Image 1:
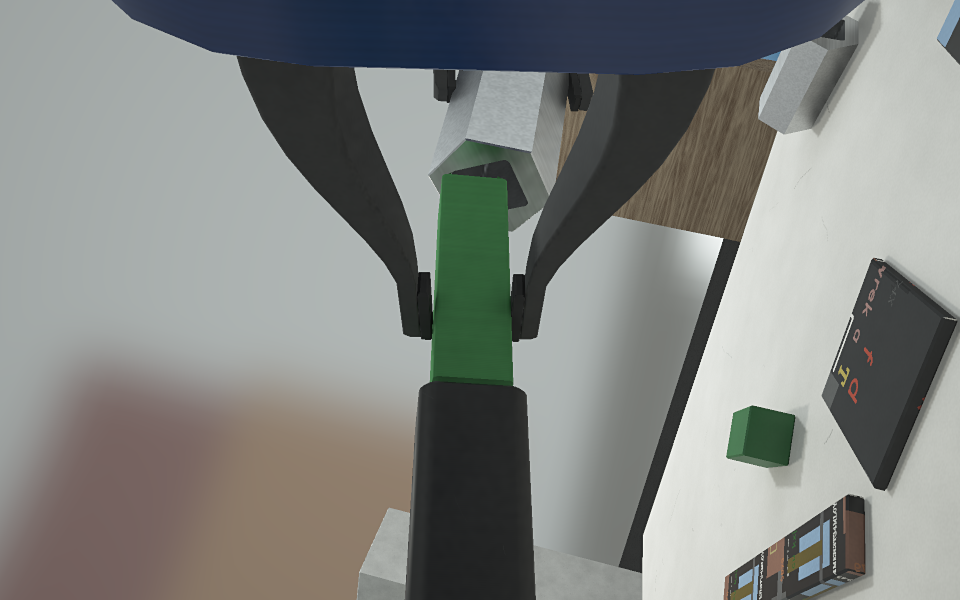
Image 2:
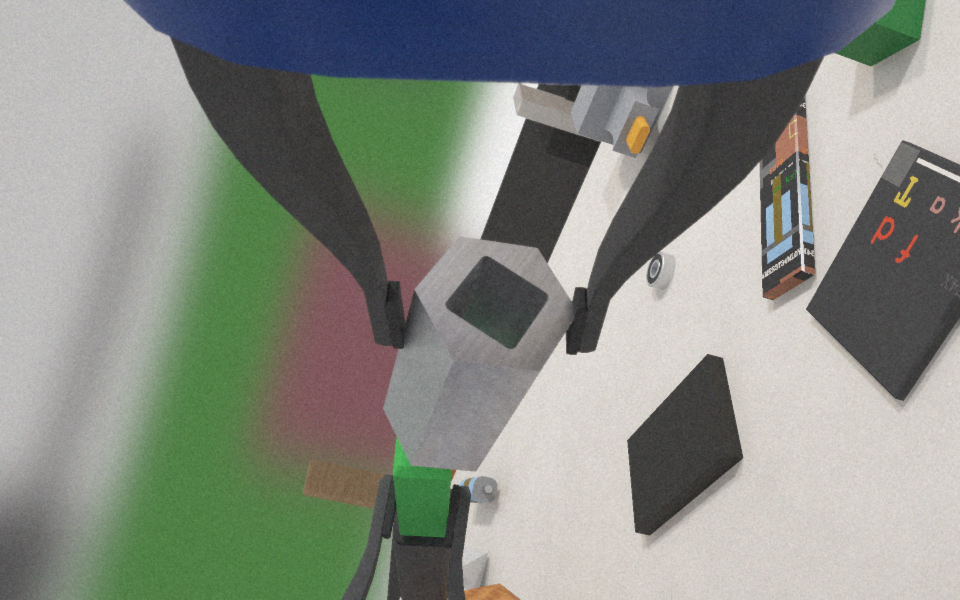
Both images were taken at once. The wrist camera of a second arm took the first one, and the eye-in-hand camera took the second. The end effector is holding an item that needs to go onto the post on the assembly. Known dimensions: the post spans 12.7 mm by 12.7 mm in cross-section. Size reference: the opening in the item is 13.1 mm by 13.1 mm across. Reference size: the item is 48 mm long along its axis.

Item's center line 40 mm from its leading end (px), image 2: [487, 323]
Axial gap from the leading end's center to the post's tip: 7 mm
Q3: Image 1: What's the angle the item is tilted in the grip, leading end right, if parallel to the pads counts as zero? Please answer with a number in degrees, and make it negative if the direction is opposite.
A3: -12
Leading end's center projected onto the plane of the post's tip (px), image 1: [490, 211]
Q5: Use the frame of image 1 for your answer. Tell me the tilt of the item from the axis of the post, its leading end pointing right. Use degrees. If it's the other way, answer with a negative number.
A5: -9
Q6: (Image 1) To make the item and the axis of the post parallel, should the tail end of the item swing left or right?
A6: Left
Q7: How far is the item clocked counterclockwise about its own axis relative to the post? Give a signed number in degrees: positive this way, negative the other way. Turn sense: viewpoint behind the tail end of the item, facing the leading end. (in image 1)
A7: -29
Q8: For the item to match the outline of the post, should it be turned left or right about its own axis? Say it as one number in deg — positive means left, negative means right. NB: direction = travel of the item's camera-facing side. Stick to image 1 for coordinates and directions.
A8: -29
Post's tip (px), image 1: [471, 193]
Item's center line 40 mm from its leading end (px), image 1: [514, 79]
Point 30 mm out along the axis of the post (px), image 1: [472, 101]
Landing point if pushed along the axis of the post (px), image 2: [445, 428]
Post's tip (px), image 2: [424, 447]
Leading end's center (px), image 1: [490, 188]
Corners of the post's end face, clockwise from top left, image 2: [402, 423], [449, 426], [446, 471], [397, 469]
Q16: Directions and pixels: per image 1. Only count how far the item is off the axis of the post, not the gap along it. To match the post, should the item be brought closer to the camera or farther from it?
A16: Closer
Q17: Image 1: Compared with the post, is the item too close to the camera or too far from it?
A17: Too far
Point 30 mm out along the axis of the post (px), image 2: [423, 386]
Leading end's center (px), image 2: [446, 416]
